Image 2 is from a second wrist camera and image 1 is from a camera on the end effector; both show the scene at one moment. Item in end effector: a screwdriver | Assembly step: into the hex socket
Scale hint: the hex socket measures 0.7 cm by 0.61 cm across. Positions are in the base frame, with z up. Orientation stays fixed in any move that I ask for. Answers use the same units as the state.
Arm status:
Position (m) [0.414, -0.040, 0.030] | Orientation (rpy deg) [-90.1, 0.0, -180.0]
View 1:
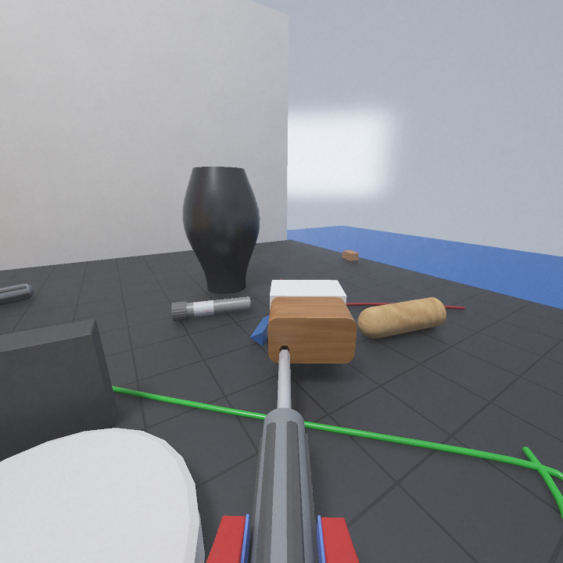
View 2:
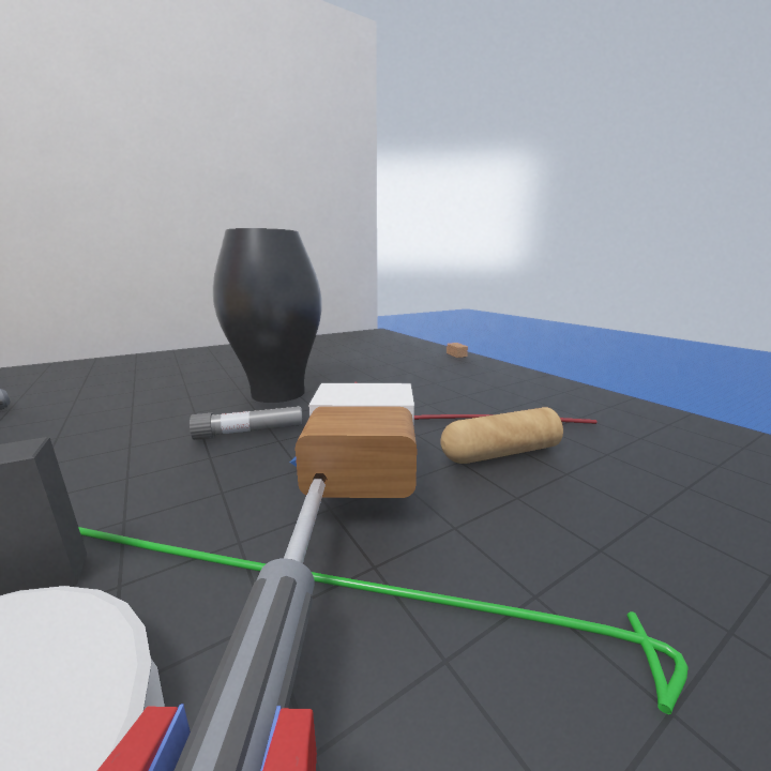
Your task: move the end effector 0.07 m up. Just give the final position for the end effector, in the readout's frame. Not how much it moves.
[0.414, -0.040, 0.100]
